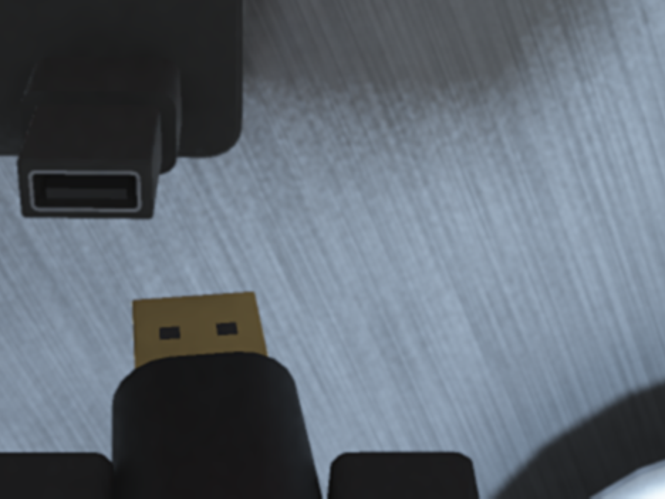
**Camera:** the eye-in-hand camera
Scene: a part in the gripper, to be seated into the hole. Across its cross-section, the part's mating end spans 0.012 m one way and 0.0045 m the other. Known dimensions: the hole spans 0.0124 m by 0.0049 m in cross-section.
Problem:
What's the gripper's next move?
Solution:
Swing the part's rear end 7° left and 5° away from the camera, pivoting on its tip. Shift the part 13.5 mm left and 4.7 mm away from the camera. Then guide it straight in.
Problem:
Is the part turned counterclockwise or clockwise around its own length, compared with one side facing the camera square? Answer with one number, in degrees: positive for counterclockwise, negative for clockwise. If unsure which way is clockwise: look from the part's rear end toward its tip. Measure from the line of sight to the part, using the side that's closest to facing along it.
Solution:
-5
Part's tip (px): (193, 313)
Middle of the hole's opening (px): (85, 191)
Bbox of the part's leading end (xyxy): [131, 289, 255, 336]
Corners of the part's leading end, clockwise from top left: (131, 298), (255, 289), (254, 327), (133, 336)
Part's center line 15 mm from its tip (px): (207, 422)
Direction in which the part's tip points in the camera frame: [-0.11, -0.35, 0.93]
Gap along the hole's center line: 24.0 mm
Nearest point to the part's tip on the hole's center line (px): (51, 330)
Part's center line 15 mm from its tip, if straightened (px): (185, 431)
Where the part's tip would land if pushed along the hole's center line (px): (204, 175)
